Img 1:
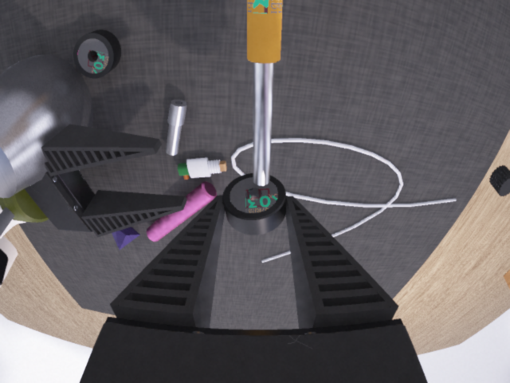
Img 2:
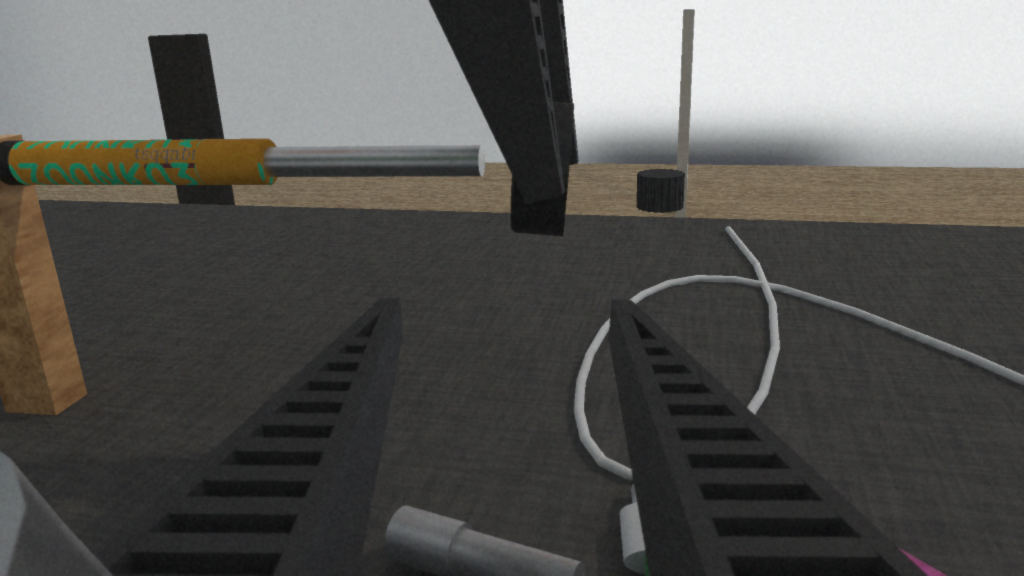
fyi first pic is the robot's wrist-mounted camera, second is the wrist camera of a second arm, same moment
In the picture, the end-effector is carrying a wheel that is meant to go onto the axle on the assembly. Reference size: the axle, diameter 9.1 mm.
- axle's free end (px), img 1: (261, 180)
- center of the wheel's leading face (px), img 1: (253, 193)
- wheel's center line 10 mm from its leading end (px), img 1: (255, 205)
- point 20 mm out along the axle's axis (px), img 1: (260, 206)
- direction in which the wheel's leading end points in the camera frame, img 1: [-0.09, -0.68, -0.72]
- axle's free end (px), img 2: (481, 160)
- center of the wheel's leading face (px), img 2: (516, 166)
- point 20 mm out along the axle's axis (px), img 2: (549, 160)
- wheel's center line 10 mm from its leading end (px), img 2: (551, 169)
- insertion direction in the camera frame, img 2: [-0.98, -0.03, 0.18]
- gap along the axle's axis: 10.9 mm
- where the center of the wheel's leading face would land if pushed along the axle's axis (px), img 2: (479, 167)
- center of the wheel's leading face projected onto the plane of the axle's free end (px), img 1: (253, 179)

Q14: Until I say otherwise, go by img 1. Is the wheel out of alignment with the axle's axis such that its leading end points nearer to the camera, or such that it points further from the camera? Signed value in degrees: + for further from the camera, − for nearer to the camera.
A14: -6

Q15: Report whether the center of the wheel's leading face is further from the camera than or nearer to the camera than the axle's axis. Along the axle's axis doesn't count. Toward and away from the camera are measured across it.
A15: further

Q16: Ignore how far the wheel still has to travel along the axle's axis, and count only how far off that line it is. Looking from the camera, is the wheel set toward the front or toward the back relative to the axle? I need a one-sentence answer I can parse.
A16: It is set toward the back.

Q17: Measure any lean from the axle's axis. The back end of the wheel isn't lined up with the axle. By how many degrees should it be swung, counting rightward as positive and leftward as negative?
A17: -5°

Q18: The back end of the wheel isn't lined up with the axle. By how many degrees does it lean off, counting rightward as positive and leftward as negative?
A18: +5°

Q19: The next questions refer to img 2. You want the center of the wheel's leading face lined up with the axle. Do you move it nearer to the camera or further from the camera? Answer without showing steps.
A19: further

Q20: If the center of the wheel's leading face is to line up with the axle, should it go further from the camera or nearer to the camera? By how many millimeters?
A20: further, 3.8 mm

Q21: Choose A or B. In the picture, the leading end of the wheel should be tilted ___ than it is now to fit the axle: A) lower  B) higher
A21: A

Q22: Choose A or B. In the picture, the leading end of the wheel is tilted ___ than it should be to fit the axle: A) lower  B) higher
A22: B
